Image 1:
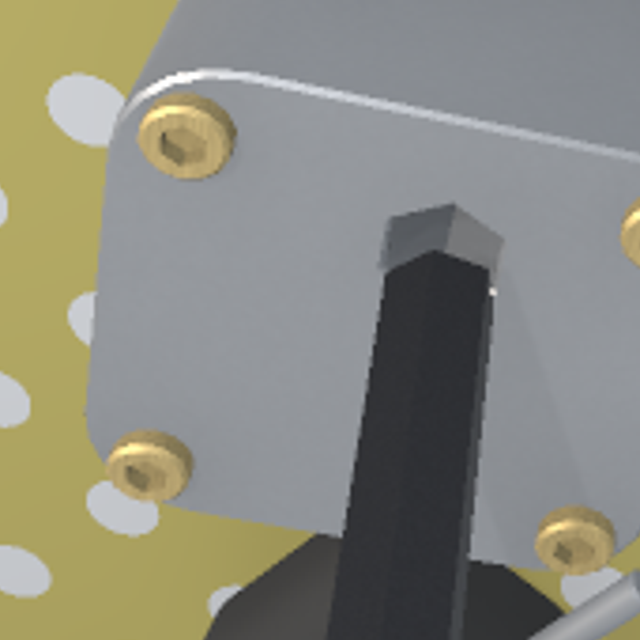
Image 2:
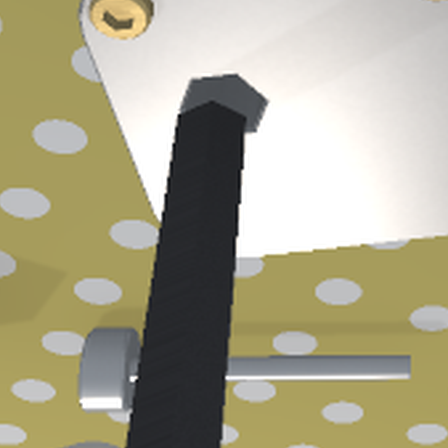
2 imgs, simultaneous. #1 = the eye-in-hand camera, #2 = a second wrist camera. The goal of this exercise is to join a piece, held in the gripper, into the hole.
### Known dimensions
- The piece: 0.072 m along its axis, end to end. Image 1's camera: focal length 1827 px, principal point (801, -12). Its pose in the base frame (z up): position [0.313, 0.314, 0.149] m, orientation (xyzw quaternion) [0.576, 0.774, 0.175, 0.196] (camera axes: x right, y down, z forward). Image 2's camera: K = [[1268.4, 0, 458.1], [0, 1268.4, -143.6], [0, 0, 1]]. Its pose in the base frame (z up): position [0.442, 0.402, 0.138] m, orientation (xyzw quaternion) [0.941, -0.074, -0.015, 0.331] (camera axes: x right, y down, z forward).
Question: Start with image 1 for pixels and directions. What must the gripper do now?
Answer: Swing the piece's back end 4° left and 6° closer to the camera, pivoting on its tip. Turn it 15° clockwise, as seen from its back end. Move the piece 1 mm farther from the camera. Then guide it straight in.
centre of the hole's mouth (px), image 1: (442, 256)
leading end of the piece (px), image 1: (440, 287)
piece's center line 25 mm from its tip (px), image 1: (399, 604)
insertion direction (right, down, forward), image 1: [-0.01, -0.53, 0.85]
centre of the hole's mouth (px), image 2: (223, 106)
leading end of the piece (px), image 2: (211, 129)
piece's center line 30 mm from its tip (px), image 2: (185, 358)
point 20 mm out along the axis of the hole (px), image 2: (191, 254)
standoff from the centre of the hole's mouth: 4 mm
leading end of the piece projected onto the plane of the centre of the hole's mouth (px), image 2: (217, 104)
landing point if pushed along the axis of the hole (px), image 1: (449, 251)

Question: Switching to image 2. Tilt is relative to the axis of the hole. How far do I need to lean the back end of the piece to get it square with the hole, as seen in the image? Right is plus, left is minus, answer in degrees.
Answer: -4°
